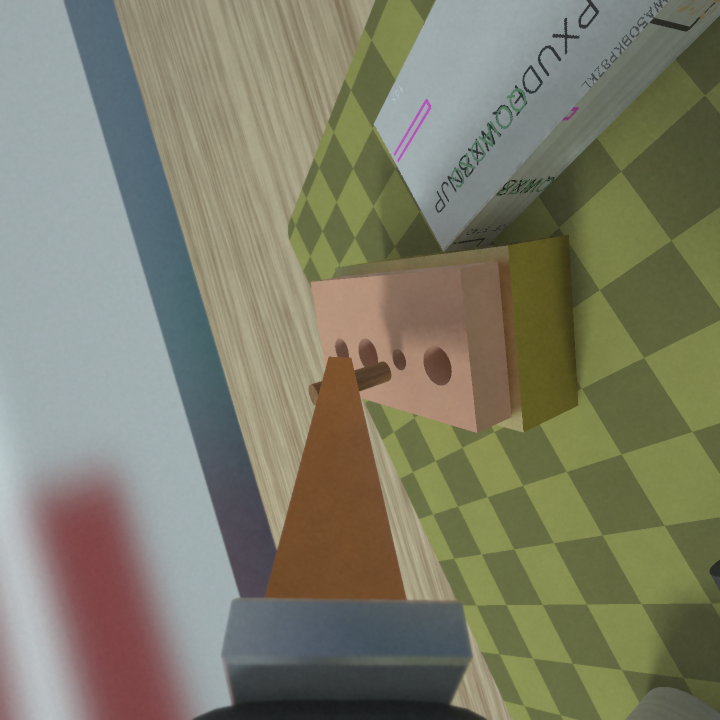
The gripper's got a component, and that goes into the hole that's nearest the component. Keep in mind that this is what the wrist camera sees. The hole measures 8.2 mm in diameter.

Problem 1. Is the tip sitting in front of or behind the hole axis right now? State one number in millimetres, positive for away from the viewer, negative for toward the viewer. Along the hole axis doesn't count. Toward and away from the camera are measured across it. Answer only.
2.4

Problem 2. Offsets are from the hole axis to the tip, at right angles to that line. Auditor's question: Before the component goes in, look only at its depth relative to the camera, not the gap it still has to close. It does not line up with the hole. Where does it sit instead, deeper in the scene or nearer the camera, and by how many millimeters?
Deeper in the scene, 2.4 mm

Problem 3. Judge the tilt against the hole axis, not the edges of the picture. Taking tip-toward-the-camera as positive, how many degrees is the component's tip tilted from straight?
2 degrees

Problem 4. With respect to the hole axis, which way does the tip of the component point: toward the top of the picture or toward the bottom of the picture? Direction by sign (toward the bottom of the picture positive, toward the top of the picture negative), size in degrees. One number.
-1

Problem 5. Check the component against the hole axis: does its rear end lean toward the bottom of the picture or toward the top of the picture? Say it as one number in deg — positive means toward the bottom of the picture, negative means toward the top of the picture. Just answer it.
1

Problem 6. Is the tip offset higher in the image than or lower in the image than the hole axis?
lower

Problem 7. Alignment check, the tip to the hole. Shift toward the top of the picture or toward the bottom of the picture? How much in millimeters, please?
2.6 mm up
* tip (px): (385, 371)
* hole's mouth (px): (399, 359)
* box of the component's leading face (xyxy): [379, 361, 391, 381]
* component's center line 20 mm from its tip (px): (339, 386)
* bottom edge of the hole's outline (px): (402, 370)
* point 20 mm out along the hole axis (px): (354, 373)
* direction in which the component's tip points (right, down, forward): [0.84, -0.27, 0.48]
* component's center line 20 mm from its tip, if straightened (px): (339, 385)
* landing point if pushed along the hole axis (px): (397, 367)
